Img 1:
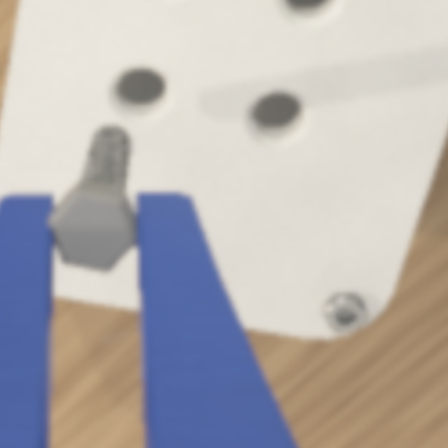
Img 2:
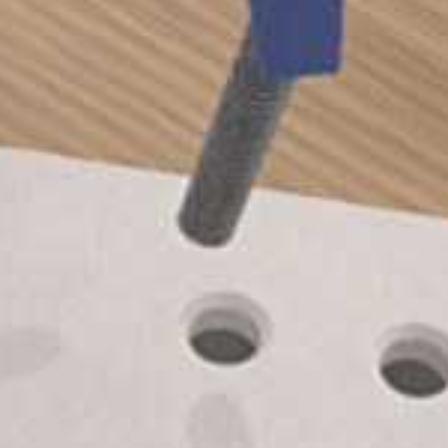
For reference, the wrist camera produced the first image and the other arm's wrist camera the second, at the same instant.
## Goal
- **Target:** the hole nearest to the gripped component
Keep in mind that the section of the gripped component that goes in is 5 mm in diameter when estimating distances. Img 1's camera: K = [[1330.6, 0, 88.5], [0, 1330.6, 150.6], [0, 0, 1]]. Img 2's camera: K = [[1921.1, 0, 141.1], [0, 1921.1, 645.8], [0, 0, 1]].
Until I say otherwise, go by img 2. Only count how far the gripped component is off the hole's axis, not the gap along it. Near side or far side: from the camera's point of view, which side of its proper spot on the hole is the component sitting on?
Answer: Far side
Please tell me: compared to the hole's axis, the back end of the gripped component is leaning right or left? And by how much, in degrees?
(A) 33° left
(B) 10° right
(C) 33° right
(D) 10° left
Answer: B
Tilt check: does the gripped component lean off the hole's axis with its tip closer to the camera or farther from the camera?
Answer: closer
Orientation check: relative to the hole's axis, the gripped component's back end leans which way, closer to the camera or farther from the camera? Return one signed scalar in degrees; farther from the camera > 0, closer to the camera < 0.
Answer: 4
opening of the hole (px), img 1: [141, 94]
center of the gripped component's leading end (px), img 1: [111, 142]
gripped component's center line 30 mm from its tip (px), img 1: [93, 229]
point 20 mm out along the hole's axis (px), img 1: [141, 172]
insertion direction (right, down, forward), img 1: [0.04, -0.46, 0.89]
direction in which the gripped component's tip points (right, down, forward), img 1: [0.08, -0.28, 0.96]
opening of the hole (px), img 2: [225, 329]
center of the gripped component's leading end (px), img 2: [204, 227]
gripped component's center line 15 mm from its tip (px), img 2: [258, 86]
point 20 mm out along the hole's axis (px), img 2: [250, 157]
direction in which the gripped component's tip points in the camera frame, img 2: [-0.24, 0.53, 0.81]
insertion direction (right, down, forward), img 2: [-0.06, 0.51, 0.86]
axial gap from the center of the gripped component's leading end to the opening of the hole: 8 mm
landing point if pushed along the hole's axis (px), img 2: [196, 296]
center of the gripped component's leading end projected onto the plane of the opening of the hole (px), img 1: [113, 111]
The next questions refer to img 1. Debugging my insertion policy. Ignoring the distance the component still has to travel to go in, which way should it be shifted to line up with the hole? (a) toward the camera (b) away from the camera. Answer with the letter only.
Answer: a
